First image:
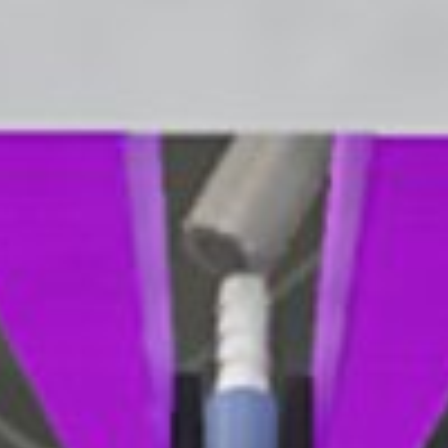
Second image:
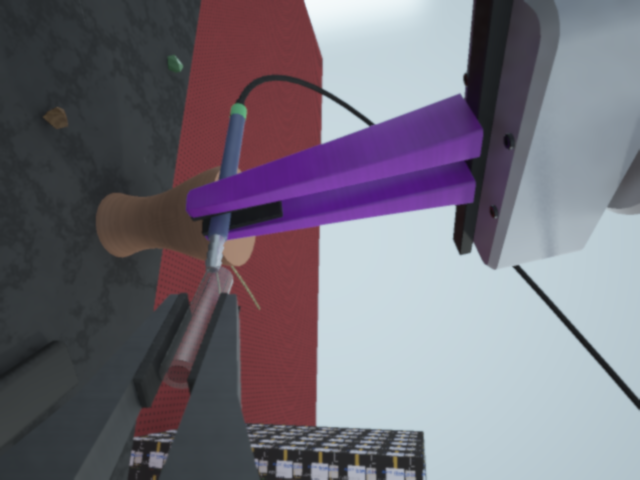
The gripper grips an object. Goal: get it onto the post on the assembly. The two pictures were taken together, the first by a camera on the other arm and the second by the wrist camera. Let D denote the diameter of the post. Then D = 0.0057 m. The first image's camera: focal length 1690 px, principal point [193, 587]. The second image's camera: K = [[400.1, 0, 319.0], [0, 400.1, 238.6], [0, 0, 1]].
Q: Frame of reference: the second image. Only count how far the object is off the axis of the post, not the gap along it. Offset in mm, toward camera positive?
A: -1.0 mm

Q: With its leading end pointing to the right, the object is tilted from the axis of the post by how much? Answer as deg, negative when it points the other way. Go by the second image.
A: +8

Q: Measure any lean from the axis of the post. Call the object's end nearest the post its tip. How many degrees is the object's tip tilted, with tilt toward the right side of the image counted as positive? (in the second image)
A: 8°

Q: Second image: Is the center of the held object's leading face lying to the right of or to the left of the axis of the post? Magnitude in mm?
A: Right, 2.8 mm

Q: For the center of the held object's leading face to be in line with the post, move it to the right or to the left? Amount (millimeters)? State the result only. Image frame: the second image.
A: Left, 2.8 mm

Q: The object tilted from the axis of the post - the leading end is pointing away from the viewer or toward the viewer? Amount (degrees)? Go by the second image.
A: Away, 25°
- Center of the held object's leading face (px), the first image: [222, 257]
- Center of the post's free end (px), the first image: [244, 287]
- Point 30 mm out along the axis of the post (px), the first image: [248, 54]
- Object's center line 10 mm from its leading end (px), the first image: [267, 180]
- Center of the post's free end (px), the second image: [212, 269]
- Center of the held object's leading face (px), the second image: [219, 277]
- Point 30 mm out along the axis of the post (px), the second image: [197, 353]
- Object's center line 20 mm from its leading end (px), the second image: [204, 313]
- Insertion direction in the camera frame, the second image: [-0.02, -0.80, 0.59]
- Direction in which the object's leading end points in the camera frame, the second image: [0.00, -0.45, 0.89]
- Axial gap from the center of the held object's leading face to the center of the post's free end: 2.2 mm
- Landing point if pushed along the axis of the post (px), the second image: [219, 272]
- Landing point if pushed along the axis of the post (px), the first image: [222, 275]
